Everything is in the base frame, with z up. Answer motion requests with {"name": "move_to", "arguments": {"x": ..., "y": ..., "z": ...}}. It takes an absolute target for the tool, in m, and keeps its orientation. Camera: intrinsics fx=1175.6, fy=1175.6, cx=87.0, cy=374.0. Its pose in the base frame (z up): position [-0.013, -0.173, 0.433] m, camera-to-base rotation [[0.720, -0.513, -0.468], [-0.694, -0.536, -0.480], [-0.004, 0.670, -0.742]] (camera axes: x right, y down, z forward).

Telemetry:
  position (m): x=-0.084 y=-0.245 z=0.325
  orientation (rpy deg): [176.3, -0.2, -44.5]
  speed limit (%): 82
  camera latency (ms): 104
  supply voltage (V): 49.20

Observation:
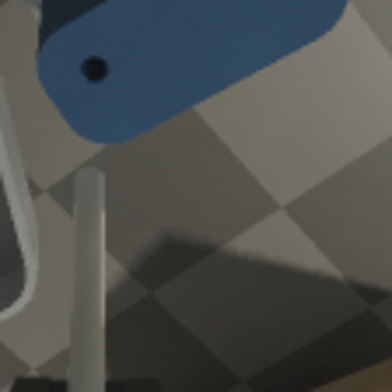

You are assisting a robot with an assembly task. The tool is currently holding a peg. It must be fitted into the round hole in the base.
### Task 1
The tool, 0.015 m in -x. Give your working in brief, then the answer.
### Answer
Now at x=-0.084 y=-0.245 z=0.325
Move by x=-0.015 y=0.000 z=0.000
x: -0.084 - 0.015 = -0.099
y: -0.245 + 0.000 = -0.245
z: 0.325 + 0.000 = 0.325
So: {"name": "move_to", "arguments": {"x": -0.099, "y": -0.245, "z": 0.325}}
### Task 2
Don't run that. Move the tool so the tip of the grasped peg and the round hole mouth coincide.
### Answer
{"name": "move_to", "arguments": {"x": -0.083, "y": -0.245, "z": 0.289}}
